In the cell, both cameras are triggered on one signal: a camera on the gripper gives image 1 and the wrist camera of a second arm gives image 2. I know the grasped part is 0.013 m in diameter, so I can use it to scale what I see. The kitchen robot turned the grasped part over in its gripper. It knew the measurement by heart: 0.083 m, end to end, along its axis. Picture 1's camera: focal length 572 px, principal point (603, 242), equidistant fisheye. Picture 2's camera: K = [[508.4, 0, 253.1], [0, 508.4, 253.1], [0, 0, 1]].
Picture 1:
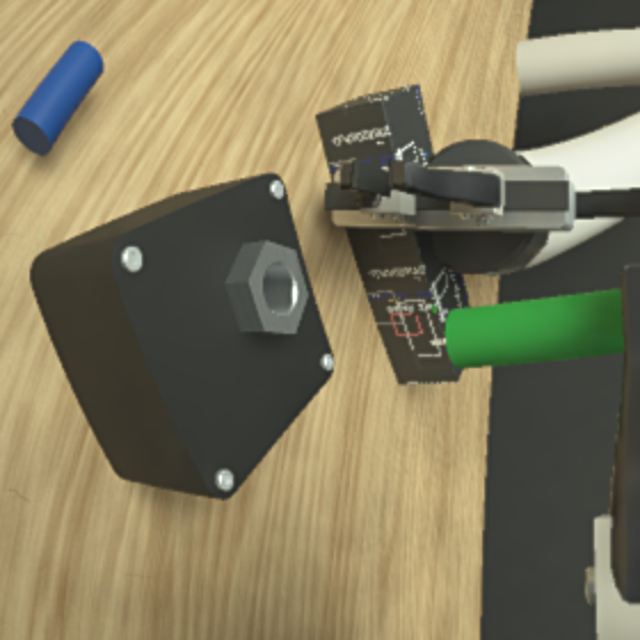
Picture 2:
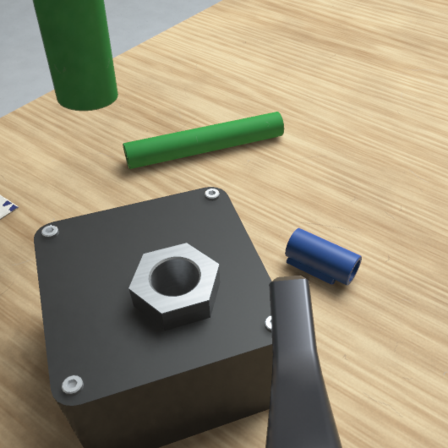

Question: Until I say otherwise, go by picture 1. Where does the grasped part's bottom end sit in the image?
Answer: (458, 339)
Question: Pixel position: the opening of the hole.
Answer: (280, 288)
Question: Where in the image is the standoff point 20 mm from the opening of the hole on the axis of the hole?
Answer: (342, 282)
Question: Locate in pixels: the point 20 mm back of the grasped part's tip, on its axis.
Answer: (547, 329)
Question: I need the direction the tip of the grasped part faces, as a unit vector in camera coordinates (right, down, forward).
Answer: [-0.98, 0.14, 0.14]
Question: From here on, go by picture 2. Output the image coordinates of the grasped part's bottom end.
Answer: (87, 96)
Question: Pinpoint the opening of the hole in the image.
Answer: (174, 275)
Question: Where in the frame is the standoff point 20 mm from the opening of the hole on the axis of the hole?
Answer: (167, 225)
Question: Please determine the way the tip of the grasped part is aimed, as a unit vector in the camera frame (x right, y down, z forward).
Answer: [-0.05, 0.71, 0.70]
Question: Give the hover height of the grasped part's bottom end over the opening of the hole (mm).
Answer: 52 mm
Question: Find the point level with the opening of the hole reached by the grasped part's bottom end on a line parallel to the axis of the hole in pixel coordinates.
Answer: (128, 255)
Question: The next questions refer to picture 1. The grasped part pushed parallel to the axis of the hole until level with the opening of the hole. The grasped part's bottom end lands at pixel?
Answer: (268, 348)
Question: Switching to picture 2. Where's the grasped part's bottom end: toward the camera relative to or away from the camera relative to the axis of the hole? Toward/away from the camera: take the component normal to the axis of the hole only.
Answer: away
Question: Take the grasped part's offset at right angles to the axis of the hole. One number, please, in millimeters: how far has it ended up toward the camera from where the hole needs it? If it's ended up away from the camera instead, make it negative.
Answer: -11 mm
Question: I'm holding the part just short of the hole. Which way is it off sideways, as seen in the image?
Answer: Left.
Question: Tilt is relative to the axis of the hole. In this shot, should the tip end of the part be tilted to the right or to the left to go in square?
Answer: It should be tilted to the right.
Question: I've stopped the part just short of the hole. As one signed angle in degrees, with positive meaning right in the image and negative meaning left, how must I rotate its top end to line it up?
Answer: -3°
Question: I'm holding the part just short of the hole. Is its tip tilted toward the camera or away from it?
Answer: Toward the camera.
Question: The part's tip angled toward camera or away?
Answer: toward
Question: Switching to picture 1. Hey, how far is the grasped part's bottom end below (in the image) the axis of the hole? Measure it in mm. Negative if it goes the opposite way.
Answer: 15
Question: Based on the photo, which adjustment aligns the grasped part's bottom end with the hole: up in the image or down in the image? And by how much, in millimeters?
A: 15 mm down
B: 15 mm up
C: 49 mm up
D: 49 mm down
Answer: B
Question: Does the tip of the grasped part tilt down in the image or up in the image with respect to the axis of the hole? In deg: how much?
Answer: down, 2°
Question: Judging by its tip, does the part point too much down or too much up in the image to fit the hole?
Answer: down
